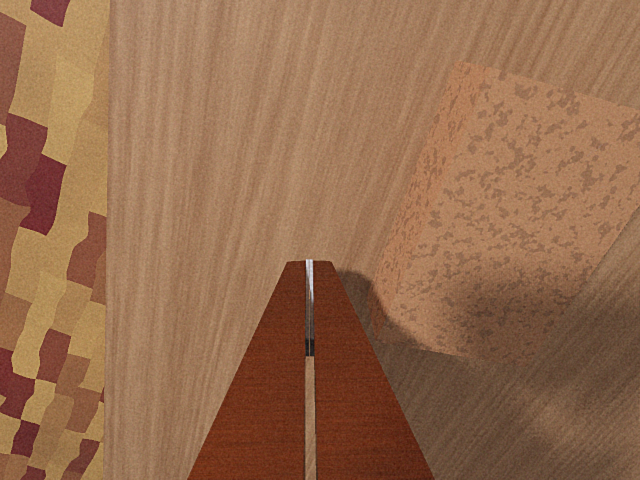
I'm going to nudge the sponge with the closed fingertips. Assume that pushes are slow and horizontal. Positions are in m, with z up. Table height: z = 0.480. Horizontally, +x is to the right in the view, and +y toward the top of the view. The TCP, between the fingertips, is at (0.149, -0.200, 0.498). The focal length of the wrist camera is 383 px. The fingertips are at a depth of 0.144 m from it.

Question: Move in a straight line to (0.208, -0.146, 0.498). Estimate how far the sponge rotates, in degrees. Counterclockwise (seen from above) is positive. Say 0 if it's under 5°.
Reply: -19
